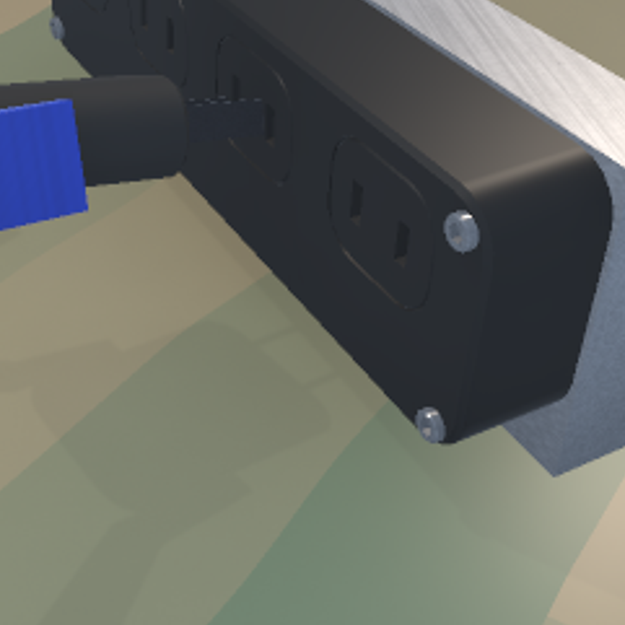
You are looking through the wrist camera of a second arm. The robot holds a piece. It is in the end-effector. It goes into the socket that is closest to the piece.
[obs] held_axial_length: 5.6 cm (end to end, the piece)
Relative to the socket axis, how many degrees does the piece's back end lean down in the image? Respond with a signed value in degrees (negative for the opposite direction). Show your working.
Leading end at [245, 115]
30 mm back along its center line: [90, 130]
If it were straight, that would be at [91, 155]
The difference has a component of 24.9 px up in the image
At about 5.91 px/mm, that's 24.9 / 5.91 = 4.2 mm
Its back end leans asin(4.2 / 30) = 8° that way, so its leading end points down in the image
=> -8

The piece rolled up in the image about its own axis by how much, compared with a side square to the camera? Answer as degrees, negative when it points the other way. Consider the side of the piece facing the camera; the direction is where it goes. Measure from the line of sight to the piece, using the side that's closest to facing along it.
-4

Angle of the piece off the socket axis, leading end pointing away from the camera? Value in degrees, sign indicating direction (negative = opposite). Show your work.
If it were straight, the piece would be seen about 65° from end-on
It's seen about 61° from end-on
Its back end leans 65 - 61 = 4° toward the camera, so its leading end points away from the camera
=> 4

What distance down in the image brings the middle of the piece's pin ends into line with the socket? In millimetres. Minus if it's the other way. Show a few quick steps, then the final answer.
Leading end at [245, 115], socket at [252, 109]
Gap along the axis ≈ 2.3 mm
Pushed straight in, it lands at [256, 112]
Its miss has a component of 3.9 px down in the image
Scale that way ≈ 5.54 px/mm
Offset = 3.9 / 5.54 = 0.7 mm
=> -0.7

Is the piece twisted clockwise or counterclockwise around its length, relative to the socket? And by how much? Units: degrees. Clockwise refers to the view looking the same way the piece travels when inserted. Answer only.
Counterclockwise, 24 deg

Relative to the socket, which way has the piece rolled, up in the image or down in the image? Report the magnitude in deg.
Up, 24 deg
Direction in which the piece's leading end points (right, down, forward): [0.89, -0.14, 0.43]
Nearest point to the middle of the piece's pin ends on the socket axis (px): [241, 112]
